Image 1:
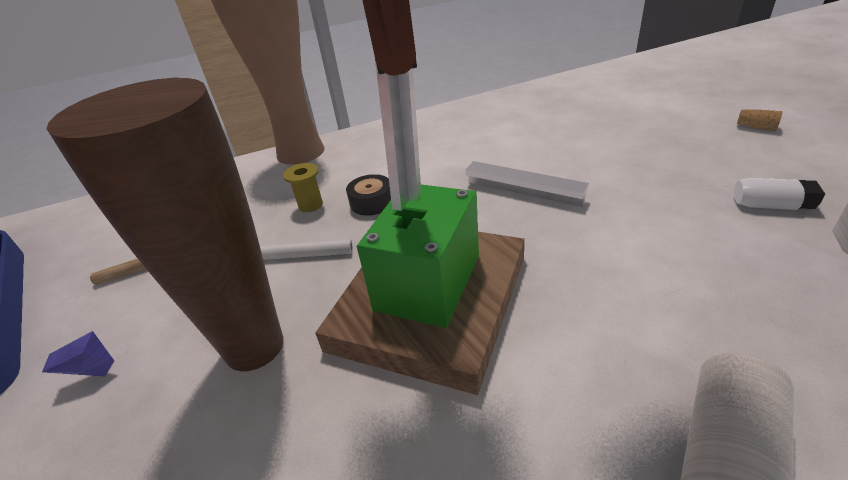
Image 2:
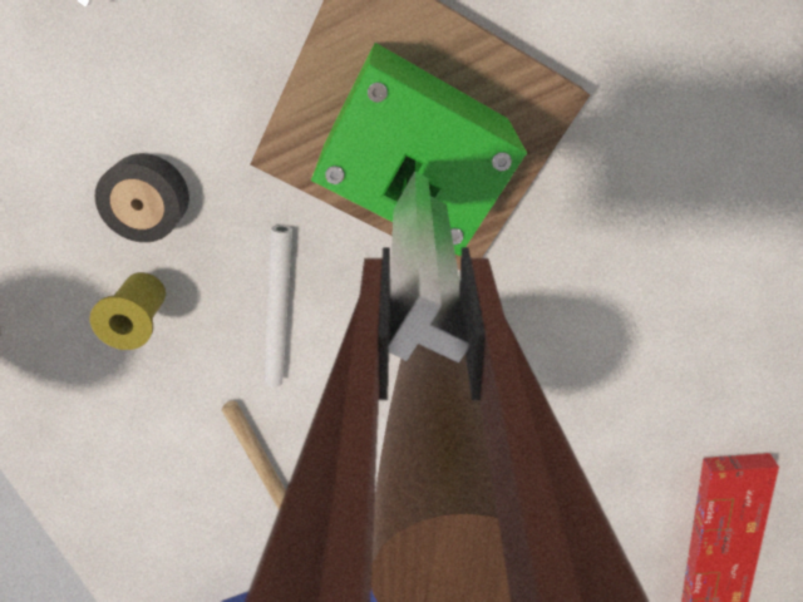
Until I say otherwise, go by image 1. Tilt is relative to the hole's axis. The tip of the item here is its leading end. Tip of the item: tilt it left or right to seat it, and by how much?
Right by 3°
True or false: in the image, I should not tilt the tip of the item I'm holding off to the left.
True
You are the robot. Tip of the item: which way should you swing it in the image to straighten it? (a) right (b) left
a
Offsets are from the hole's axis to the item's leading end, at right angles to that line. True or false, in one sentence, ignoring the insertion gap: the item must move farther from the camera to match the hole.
True, it must move farther from the camera.
